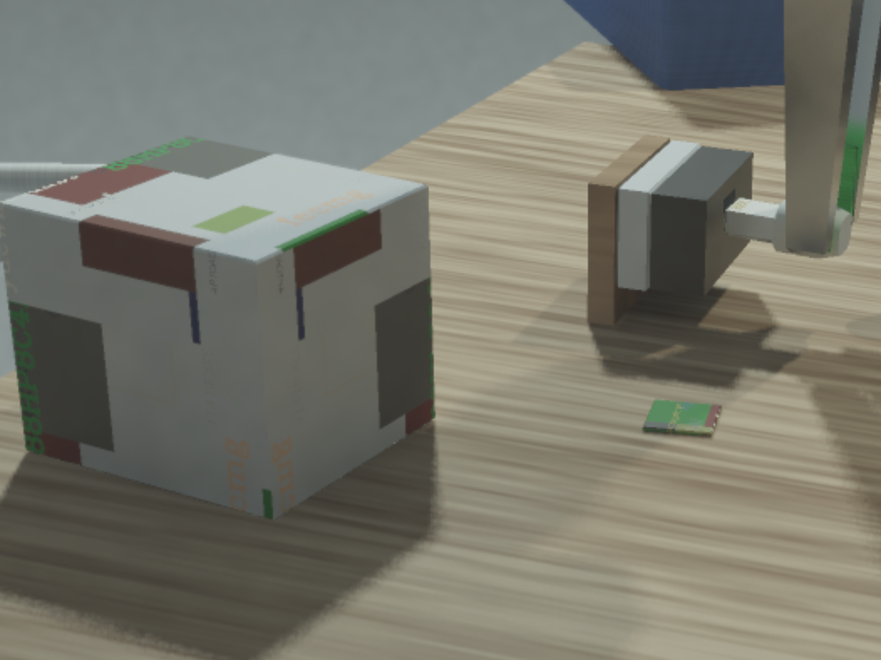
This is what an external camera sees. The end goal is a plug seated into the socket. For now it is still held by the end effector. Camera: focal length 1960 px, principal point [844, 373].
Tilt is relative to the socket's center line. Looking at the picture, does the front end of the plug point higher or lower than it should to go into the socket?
higher
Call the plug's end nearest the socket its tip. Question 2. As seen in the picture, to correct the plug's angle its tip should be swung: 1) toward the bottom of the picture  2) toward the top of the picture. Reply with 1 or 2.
1
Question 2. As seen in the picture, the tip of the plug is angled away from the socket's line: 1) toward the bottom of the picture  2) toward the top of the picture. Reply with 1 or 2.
2
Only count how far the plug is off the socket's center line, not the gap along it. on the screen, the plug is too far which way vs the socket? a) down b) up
a
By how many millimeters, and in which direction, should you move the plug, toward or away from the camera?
7.1 mm away from the camera
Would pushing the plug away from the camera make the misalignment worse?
No
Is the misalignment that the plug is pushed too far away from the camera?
No
